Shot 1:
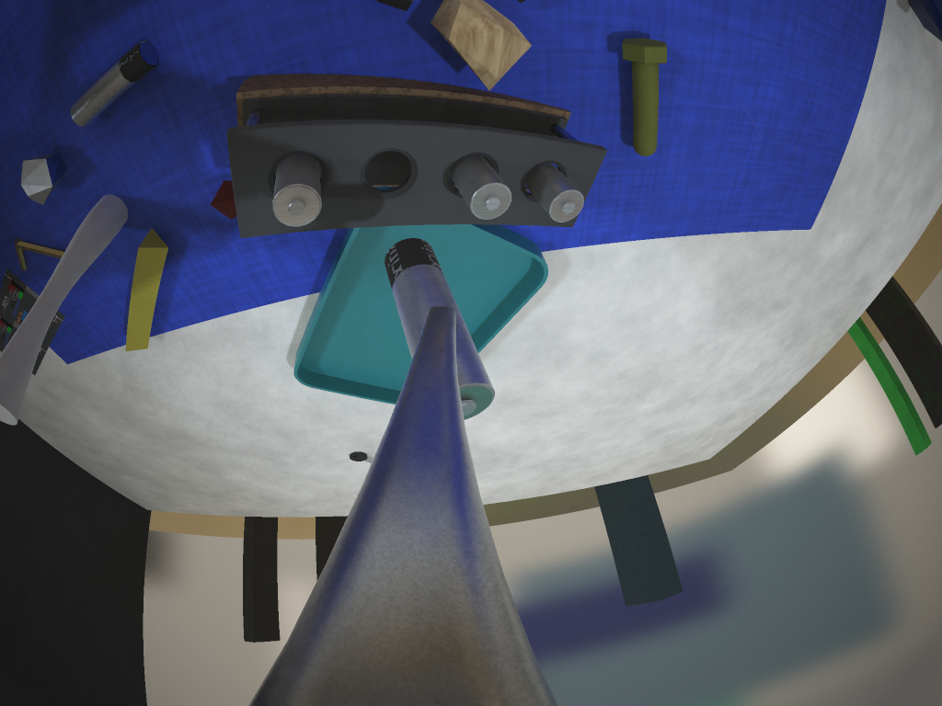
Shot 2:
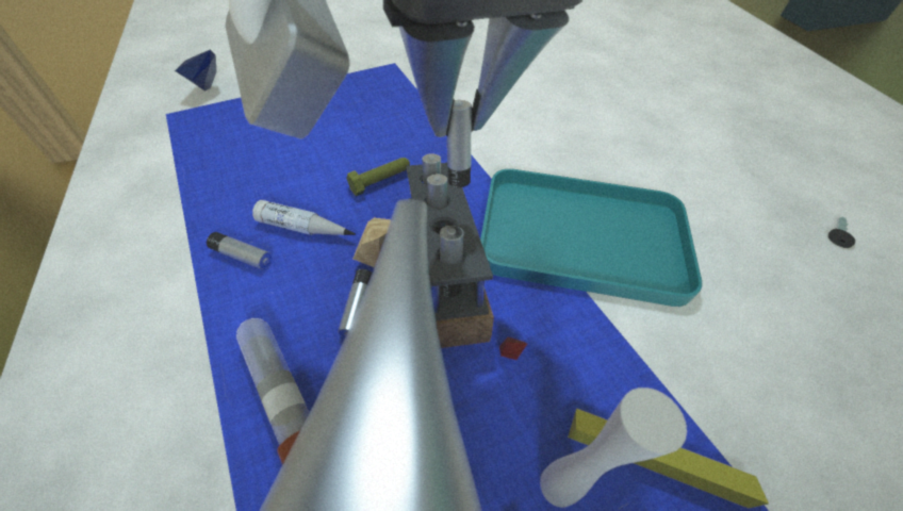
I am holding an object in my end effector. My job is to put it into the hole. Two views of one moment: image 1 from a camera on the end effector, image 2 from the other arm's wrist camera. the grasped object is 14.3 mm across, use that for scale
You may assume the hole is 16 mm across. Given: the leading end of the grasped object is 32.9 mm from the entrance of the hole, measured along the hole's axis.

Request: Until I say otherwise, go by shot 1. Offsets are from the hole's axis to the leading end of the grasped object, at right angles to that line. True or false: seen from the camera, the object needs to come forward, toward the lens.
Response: True
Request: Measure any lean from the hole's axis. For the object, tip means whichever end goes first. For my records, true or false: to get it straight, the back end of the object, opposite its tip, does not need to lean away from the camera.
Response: False
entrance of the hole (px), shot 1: [389, 174]
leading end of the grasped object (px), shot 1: [409, 258]
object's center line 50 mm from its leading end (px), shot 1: [463, 405]
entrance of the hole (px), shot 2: [443, 225]
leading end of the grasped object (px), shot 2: [459, 181]
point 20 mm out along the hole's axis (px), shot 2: [443, 201]
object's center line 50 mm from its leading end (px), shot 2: [458, 104]
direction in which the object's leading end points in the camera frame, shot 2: [0.04, 0.73, 0.68]
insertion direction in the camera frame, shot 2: [0.00, 0.74, 0.67]
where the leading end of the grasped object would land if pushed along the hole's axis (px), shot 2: [458, 223]
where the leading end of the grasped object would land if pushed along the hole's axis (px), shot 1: [389, 199]
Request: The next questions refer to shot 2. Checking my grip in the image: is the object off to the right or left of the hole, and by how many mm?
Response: Right, 9.7 mm
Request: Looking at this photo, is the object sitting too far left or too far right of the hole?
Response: It's sitting too far right.
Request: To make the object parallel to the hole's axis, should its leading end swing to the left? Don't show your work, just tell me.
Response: yes
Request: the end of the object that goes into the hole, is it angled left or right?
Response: right
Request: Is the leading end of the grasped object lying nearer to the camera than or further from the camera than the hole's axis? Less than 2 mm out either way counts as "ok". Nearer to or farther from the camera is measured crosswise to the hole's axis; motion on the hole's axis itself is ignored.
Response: further
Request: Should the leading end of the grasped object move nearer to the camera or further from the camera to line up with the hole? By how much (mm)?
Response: nearer, 2.7 mm
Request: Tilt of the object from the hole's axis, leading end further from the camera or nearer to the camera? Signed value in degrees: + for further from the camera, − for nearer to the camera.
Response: 1
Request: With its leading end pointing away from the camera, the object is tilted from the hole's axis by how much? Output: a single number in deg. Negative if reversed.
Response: 1
